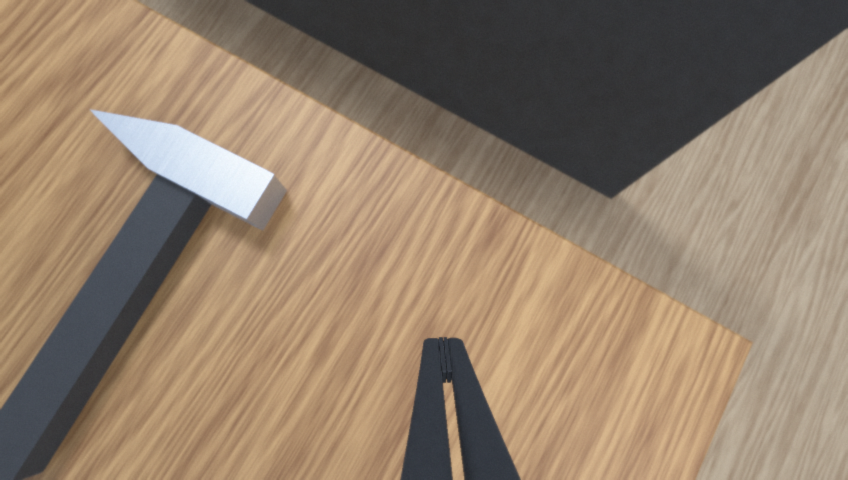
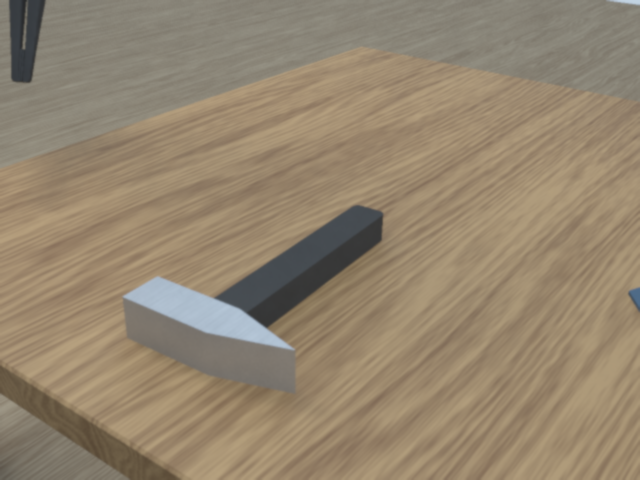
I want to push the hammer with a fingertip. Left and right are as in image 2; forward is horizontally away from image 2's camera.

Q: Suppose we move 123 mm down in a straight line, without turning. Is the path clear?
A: Yes.
